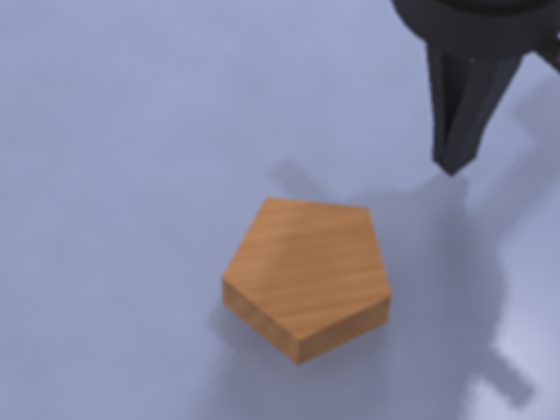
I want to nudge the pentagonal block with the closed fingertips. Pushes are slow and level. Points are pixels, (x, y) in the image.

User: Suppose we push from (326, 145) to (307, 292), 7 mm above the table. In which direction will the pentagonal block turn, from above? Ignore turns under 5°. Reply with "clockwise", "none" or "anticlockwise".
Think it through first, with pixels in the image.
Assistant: In the image, it goes mostly down.
The center of mass is at (308, 276).
The push's line passes through the center of mass.
Pushing down, through the center of mass, slides it with almost no turn.
Answer: none
